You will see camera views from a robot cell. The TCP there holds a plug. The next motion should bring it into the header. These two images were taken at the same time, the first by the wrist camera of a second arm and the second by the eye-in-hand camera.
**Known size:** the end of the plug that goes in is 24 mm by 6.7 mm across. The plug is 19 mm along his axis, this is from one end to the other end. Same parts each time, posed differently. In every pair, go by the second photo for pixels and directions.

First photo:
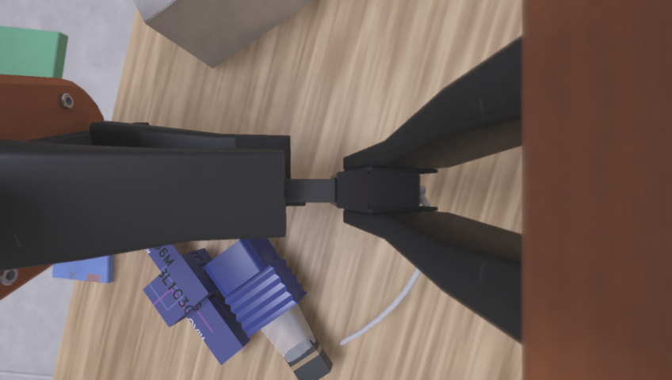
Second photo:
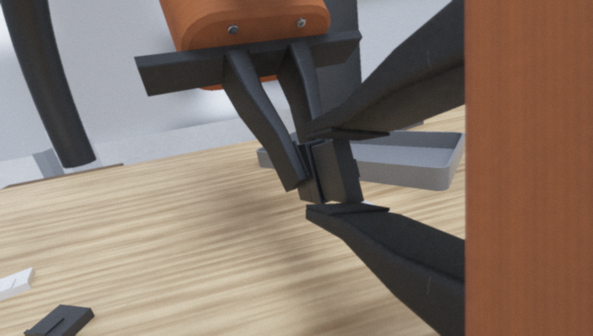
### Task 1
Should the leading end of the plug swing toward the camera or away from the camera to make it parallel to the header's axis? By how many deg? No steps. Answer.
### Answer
0°

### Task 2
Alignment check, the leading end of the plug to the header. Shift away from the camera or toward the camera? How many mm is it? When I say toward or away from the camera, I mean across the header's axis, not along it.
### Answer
toward, 0.2 mm

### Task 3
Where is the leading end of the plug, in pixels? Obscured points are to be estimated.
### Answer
(324, 171)

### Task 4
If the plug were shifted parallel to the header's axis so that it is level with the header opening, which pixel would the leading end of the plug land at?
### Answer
(324, 171)

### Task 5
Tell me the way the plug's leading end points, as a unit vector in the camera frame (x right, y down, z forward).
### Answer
[-0.39, 0.01, 0.92]

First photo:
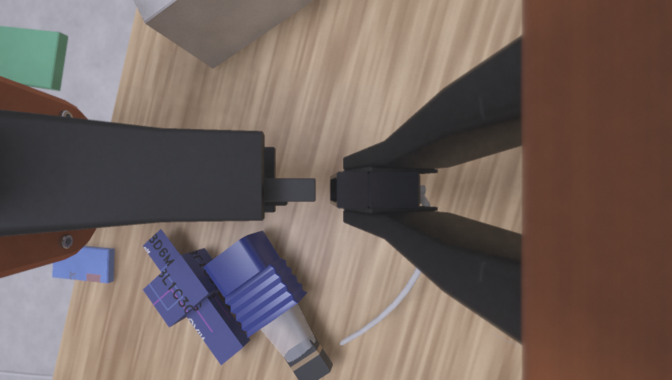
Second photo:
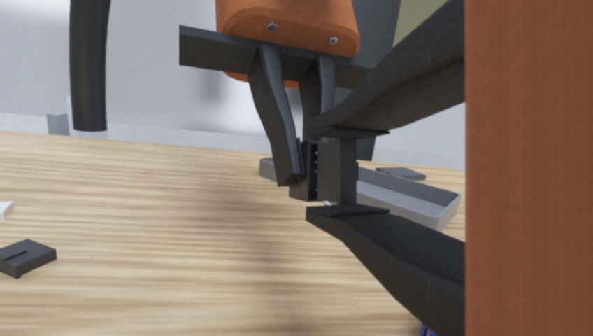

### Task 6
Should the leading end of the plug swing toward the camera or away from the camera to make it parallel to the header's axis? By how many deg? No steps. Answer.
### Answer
0°

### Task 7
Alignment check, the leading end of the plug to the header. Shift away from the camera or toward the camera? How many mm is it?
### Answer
0.0 mm

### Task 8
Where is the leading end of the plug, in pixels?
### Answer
(324, 171)

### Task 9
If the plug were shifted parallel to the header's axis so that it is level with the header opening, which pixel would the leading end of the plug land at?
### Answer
(318, 171)

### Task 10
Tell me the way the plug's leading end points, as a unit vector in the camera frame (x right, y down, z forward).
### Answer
[-0.39, 0.01, 0.92]

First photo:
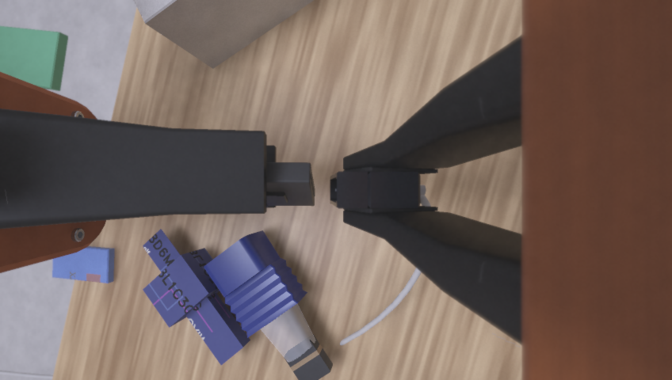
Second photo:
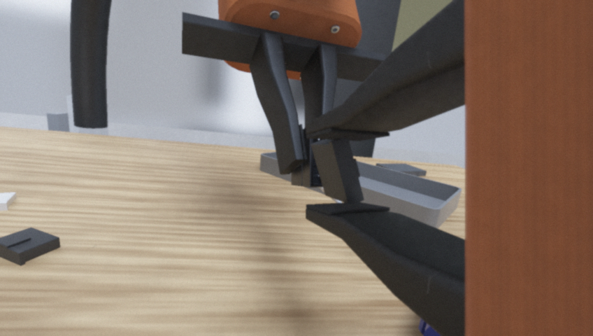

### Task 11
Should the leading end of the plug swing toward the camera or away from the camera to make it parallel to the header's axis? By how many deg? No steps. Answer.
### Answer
toward, 1°

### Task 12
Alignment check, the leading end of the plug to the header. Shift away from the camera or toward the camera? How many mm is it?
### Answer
away, 1.6 mm

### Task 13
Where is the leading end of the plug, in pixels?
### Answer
(324, 168)

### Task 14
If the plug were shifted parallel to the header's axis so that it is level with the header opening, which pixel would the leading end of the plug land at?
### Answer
(317, 168)

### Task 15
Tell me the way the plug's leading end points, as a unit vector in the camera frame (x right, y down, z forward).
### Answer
[-0.38, -0.08, 0.92]

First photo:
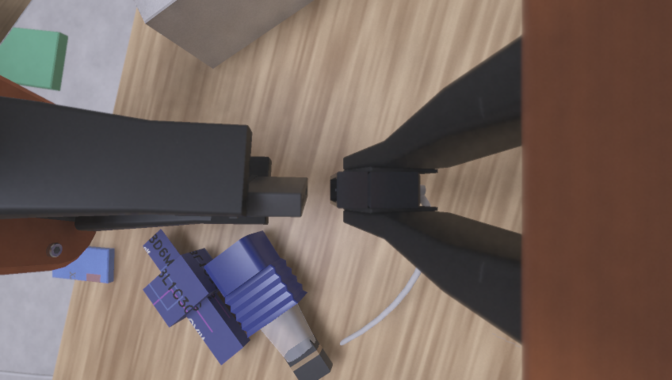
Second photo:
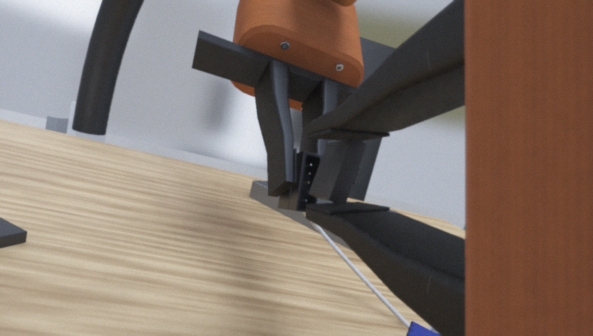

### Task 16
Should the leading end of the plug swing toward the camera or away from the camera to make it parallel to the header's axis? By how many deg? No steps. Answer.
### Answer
toward, 2°

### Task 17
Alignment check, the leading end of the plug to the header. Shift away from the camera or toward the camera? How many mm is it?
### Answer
toward, 2.8 mm

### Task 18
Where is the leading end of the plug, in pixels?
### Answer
(324, 170)

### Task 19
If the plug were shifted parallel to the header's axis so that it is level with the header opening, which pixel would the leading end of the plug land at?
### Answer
(314, 172)

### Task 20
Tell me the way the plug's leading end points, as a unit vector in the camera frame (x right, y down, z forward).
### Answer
[-0.39, 0.01, 0.92]
